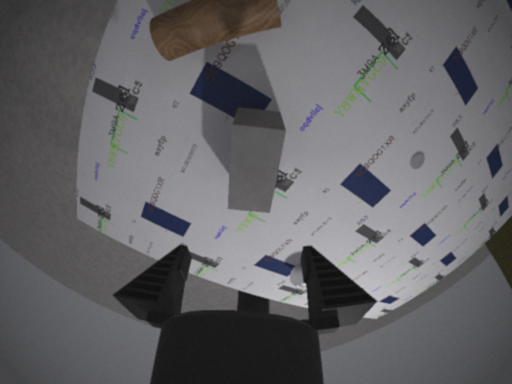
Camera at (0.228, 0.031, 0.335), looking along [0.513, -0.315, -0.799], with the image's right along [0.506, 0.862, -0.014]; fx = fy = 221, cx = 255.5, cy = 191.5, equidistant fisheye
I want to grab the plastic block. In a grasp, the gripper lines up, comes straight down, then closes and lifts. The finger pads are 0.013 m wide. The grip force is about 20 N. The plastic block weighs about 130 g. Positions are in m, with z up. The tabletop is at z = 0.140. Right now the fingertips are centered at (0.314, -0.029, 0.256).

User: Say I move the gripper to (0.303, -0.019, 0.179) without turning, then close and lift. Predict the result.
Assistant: It's held firmly, and lifts cleanly.

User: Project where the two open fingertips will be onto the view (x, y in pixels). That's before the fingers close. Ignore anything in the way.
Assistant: (212, 166) and (293, 165)

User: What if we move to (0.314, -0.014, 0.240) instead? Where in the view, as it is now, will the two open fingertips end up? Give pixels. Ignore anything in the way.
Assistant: (212, 225) and (319, 225)

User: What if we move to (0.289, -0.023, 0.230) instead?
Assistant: (180, 194) and (289, 193)

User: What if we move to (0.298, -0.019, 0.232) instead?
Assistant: (191, 202) and (299, 202)

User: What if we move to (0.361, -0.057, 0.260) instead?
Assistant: (203, 297) and (289, 298)

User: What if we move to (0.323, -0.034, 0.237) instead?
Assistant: (199, 240) and (296, 240)

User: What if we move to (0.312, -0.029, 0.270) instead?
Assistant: (181, 268) and (302, 270)

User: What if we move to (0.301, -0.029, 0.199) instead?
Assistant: (196, 182) and (284, 181)

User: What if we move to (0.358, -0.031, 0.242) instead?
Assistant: (230, 270) and (317, 268)
